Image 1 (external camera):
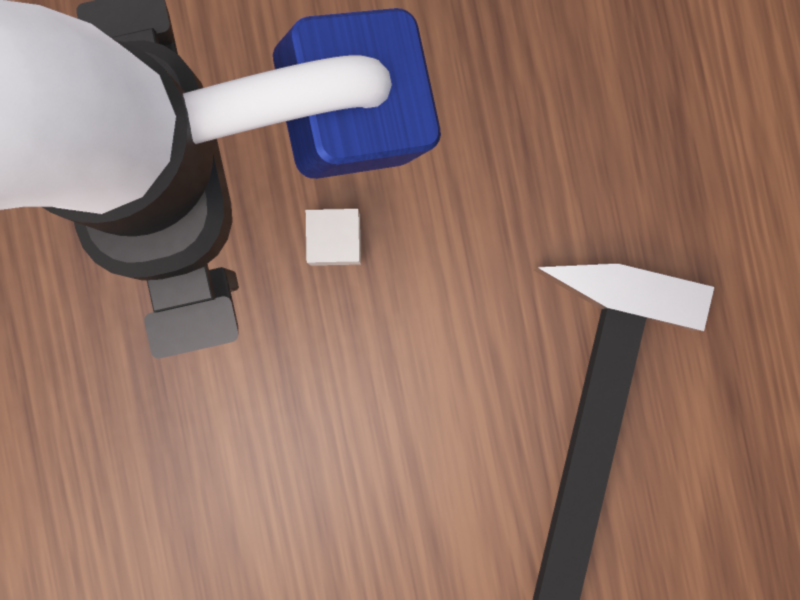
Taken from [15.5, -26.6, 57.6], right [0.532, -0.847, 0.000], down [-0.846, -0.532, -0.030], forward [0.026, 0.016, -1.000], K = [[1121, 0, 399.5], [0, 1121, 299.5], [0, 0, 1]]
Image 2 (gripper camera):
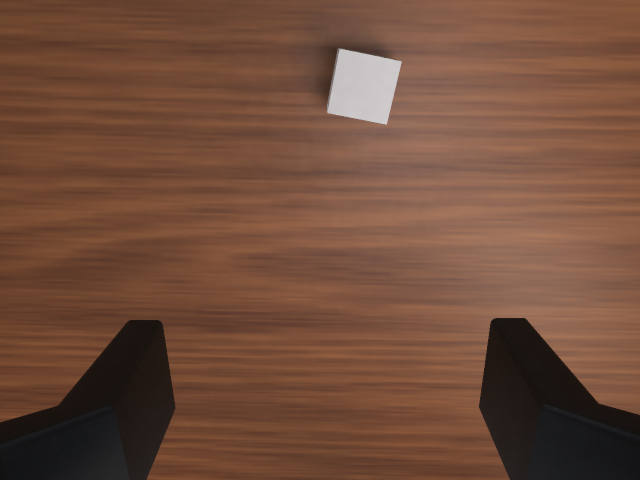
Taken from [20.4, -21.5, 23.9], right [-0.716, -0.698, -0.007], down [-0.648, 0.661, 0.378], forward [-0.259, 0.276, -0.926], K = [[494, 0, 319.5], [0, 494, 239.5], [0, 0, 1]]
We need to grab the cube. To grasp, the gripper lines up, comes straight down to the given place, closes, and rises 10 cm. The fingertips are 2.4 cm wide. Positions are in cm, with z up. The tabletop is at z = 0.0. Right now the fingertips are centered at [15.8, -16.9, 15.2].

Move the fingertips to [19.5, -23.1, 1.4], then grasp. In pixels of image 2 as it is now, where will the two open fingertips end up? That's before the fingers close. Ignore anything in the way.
[285, 25] and [446, 23]

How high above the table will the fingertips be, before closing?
1.4 cm

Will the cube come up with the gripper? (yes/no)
no
